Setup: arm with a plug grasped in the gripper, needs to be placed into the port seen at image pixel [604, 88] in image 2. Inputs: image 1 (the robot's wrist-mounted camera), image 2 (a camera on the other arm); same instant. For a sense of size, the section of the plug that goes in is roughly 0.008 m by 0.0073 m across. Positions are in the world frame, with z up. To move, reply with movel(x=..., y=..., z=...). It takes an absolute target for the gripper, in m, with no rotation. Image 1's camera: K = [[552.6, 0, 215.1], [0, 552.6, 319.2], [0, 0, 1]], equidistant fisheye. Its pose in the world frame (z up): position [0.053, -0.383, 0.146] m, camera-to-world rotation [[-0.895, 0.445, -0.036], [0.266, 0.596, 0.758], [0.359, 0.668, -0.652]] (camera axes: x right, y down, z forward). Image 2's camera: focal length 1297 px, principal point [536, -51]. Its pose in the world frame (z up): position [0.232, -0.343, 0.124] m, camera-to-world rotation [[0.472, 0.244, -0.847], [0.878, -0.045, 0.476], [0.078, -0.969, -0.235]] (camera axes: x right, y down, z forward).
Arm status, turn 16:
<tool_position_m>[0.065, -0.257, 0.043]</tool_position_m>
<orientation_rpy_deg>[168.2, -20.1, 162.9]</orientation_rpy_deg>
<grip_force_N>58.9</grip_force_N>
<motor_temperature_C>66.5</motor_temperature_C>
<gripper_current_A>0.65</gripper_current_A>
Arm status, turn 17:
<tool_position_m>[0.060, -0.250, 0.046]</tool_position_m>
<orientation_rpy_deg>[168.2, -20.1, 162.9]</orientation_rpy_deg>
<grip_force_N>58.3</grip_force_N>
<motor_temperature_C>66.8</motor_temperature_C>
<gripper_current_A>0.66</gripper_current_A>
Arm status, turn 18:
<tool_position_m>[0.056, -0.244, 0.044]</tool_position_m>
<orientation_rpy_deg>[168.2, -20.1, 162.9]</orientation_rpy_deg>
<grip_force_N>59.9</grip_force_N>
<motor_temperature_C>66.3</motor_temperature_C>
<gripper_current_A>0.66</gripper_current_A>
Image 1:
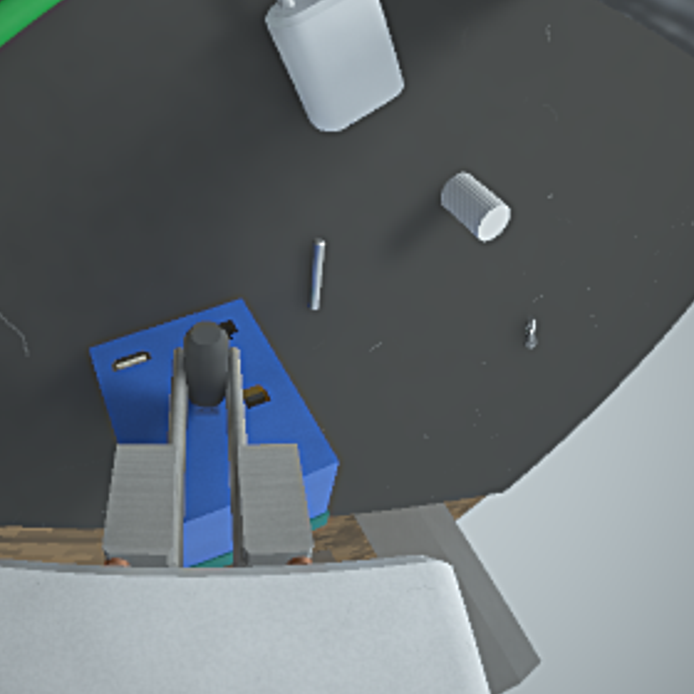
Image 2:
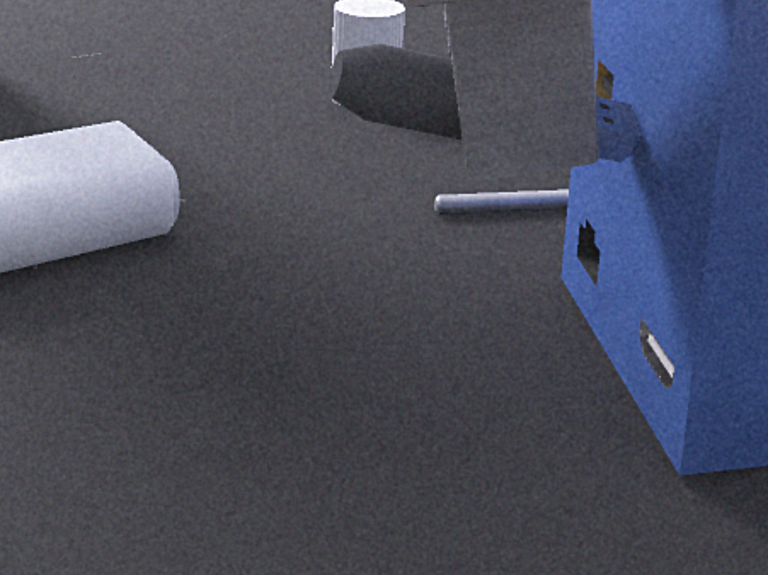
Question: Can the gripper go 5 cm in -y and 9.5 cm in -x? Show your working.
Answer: Now at [0.056, -0.244, 0.044]
Move by [-0.095, -0.050, 0.000]
x: 0.056 - 0.095 = -0.039
y: -0.244 - 0.050 = -0.294
z: 0.044 + 0.000 = 0.044
Answer: movel(x=-0.039, y=-0.294, z=0.044)
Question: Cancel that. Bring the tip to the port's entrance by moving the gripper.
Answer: movel(x=0.040, y=-0.239, z=0.046)
